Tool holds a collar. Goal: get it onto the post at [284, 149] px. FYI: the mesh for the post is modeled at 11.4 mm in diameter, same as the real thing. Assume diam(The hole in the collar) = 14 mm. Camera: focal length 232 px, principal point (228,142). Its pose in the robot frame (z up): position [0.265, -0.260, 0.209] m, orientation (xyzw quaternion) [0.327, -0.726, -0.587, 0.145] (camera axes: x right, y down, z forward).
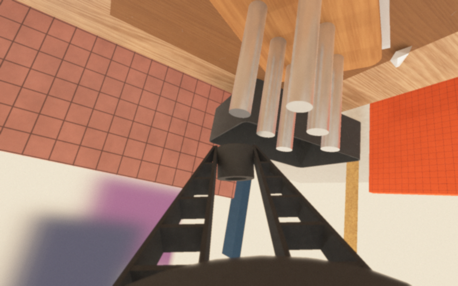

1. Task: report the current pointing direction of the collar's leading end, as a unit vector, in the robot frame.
[0.14, 0.13, -0.98]
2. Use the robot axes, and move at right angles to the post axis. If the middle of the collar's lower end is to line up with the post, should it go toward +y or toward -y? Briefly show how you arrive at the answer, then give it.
Move to the right ≈ 33.6 mm, along [-0.69, -0.72, 0.00]
Move further from the camera ≈ 17.5 mm, along [-0.72, 0.69, 0.00]
y: 33.6 × -0.72 + 17.5 × 0.69 = -12.1 mm
Answer: -y
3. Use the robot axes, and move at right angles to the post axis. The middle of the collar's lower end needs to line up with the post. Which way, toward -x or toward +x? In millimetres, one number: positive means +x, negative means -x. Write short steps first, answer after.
Move to the right ≈ 33.6 mm, along [-0.69, -0.72, 0.00]
Move further from the camera ≈ 17.5 mm, along [-0.72, 0.69, 0.00]
x: 33.6 × -0.69 + 17.5 × -0.72 = -35.8 mm
Answer: -35.8
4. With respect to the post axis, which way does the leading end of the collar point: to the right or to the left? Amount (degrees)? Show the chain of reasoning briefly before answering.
Leading end at (235,148)
20 mm back along its center line: (235,178)
If it were straight, that would be at (229,177)
The difference has a component of 5.9 px to the right
At about 1.55 px/mm, that's 5.9 / 1.55 = 3.8 mm
Its rear end leans asin(3.8 / 20) = 11° that way, so its leading end points to the left
Answer: left, 11°
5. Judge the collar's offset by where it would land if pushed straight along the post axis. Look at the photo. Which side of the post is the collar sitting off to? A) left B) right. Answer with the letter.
A
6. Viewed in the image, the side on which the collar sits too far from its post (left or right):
Left
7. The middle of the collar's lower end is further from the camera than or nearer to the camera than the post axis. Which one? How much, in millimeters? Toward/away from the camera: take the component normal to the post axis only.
Can't tell exactly from this view: probably between 24.0 mm nearer and 13.0 mm nearer. I'd look again from closer, or from another side.
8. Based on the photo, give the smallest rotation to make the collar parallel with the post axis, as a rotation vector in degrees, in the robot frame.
[-8, 8, 0]
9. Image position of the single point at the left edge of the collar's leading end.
(217,148)
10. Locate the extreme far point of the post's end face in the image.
(283,151)
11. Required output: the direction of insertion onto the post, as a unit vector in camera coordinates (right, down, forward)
[0.17, -0.95, 0.27]
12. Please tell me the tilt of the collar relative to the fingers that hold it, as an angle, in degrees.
52°
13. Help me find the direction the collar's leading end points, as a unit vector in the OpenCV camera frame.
[-0.02, -0.96, 0.28]
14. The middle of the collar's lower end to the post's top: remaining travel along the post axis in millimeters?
9.0 mm
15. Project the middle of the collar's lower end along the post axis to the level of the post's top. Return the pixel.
(237,135)
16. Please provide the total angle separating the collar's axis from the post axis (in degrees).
11°
